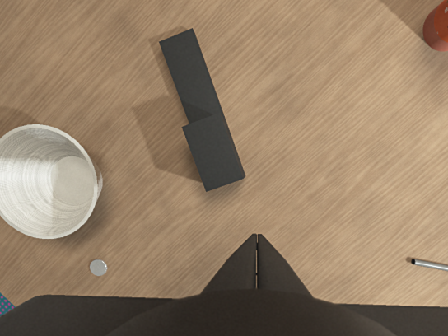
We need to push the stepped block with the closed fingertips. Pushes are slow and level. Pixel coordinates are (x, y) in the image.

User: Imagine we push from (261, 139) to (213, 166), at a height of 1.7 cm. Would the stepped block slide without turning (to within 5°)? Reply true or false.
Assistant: false
